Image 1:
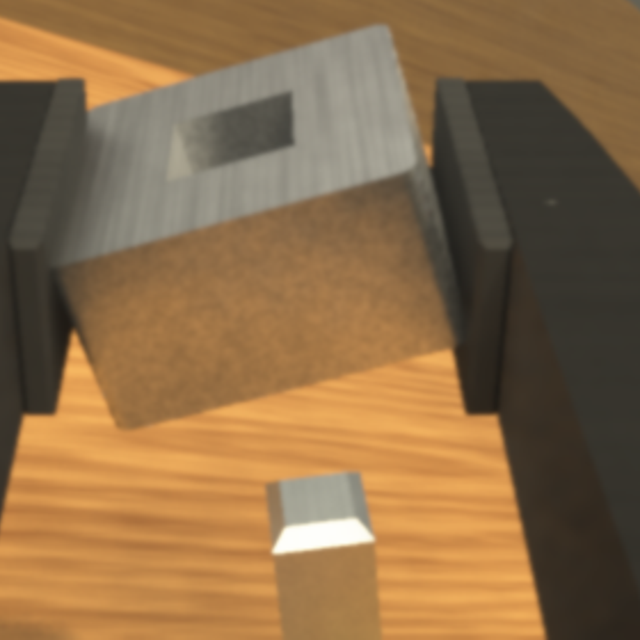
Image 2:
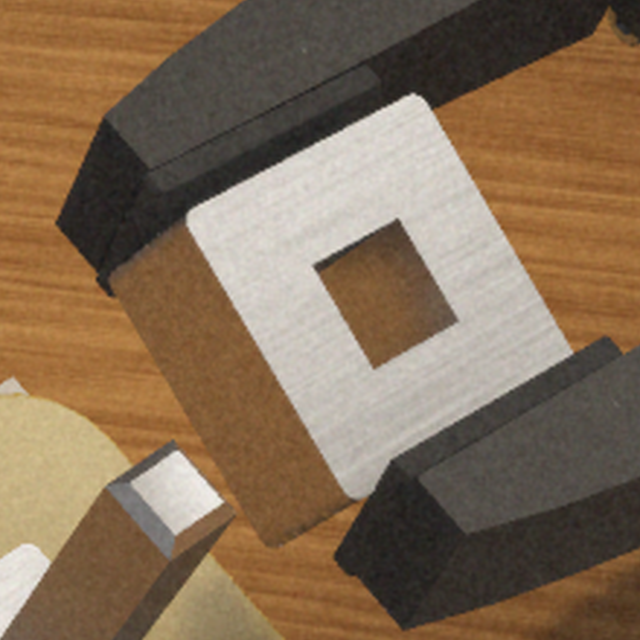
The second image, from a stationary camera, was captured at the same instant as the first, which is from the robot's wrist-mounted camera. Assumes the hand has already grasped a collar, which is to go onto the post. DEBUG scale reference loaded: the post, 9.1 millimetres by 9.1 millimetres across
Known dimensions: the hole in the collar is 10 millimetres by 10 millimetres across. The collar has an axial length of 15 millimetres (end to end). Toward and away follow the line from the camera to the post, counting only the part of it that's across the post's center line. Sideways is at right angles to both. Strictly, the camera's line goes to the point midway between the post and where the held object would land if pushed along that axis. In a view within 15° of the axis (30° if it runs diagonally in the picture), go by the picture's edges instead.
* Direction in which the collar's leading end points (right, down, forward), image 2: [-0.46, 0.24, 0.85]

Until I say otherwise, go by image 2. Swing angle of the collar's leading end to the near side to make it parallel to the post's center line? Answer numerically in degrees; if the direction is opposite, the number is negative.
6

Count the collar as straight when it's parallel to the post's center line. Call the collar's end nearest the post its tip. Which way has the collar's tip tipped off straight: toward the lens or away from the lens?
Away from the lens, by 6°.
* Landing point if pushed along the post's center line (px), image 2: [203, 485]
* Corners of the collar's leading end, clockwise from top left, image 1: [144, 249], [431, 171], [472, 346], [115, 437]
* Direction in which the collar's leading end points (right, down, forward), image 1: [0.30, 0.87, 0.39]
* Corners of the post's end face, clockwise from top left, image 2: [129, 482], [177, 449], [223, 502], [175, 535]

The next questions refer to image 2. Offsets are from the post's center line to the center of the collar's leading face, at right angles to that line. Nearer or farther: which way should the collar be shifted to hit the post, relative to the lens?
Nearer

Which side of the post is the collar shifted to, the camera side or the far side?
The far side, 2.4 mm.

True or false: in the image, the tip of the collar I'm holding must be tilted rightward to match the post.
True
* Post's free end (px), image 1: [316, 499]
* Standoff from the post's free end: 24.4 mm
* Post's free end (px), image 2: [176, 492]
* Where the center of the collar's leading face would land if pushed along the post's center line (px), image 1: [310, 521]
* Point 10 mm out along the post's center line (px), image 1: [308, 411]
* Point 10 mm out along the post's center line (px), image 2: [215, 439]
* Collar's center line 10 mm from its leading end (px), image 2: [357, 312]

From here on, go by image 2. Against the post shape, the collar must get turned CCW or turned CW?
CCW

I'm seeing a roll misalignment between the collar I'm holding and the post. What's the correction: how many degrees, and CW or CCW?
4° CCW
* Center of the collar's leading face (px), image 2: [301, 350]
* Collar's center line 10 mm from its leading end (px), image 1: [251, 188]
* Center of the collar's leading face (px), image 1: [288, 292]

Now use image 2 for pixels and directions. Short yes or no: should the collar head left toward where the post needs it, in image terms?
Yes

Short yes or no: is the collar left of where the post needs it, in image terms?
No

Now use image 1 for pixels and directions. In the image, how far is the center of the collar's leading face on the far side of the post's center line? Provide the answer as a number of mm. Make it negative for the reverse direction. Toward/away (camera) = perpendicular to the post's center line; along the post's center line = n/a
-2.8

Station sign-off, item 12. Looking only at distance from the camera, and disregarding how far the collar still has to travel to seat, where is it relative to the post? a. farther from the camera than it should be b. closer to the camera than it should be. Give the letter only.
b
